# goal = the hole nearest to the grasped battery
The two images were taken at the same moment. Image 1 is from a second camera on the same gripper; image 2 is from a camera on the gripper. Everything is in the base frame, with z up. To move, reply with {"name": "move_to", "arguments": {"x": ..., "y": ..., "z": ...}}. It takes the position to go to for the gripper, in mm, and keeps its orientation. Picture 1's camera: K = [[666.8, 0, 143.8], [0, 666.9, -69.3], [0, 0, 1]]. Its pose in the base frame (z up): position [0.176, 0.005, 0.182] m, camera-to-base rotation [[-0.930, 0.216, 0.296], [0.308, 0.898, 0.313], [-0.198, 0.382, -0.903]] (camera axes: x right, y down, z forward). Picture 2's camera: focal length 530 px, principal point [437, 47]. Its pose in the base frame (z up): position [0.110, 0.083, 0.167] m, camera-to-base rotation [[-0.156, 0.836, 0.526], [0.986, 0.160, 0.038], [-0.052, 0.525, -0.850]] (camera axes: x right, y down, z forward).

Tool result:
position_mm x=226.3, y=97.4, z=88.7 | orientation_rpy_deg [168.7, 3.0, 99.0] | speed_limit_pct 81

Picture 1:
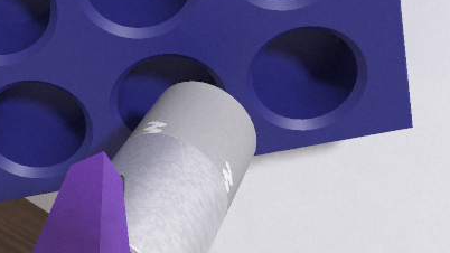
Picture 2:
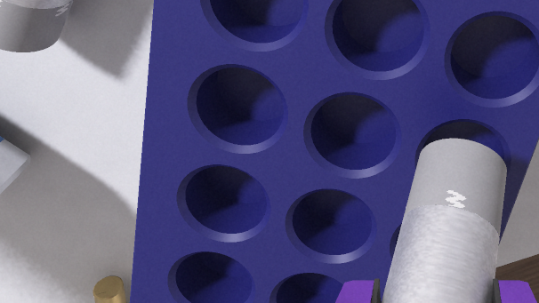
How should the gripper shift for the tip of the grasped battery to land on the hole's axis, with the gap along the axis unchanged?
{"name": "move_to", "arguments": {"x": 235.4, "y": 99.9, "z": 90.5}}

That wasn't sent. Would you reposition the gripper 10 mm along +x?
{"name": "move_to", "arguments": {"x": 236.3, "y": 97.4, "z": 88.7}}

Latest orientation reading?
[168.7, 3.0, 99.0]
